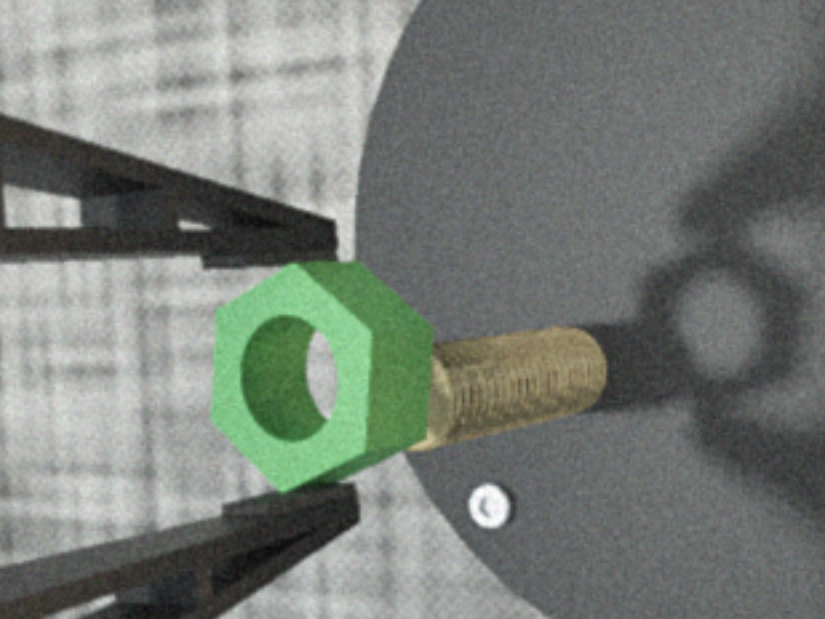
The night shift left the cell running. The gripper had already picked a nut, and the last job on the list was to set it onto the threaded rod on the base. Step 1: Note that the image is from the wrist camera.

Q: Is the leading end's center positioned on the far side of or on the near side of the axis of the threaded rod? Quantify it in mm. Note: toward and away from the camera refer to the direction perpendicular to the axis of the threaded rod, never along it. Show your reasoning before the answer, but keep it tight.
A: Leading end at (353, 370), threaded rod at (407, 399)
Gap along the axis ≈ 15.2 mm
Pushed straight on, it lands at (430, 359)
Its miss has a component of 29.5 px to the near side
Scale that way ≈ 7.81 px/mm
Offset = 29.5 / 7.81 = 3.8 mm
Answer: 3.8 mm to the near side
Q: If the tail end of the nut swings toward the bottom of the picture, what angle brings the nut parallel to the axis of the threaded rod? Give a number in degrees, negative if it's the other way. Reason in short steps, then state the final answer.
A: Leading end at (353, 370)
10 mm back along its center line: (289, 378)
If it were straight, that would be at (295, 379)
The difference has a component of 2.1 px toward the top of the picture
At about 10.51 px/mm, that's 2.1 / 10.51 = 0.2 mm
Its tail end leans asin(0.2 / 10) = 1° that way, so its leading end points toward the bottom of the picture
Answer: +1
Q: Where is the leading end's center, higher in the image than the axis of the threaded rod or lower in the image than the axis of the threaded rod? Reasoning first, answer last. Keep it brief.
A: Leading end at (353, 370), threaded rod at (407, 399)
Gap along the axis ≈ 15.2 mm
Pushed straight on, it lands at (430, 359)
Its miss has a component of 35.9 px toward the top of the picture
Scale that way ≈ 9.14 px/mm
Offset = 35.9 / 9.14 = 3.9 mm
Answer: Higher
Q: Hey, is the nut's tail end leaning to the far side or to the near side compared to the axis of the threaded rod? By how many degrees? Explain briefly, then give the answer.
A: Leading end at (353, 370)
10 mm back along its center line: (289, 378)
If it were straight, that would be at (295, 379)
The difference has a component of 6.6 px to the far side
At about 8.53 px/mm, that's 6.6 / 8.53 = 0.8 mm
Its tail end leans asin(0.8 / 10) = 5° that way, so its leading end points to the near side
Answer: 5° to the far side
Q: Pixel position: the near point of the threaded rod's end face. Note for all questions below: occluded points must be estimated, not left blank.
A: (452, 392)
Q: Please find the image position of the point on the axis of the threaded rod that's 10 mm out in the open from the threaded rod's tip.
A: (357, 409)
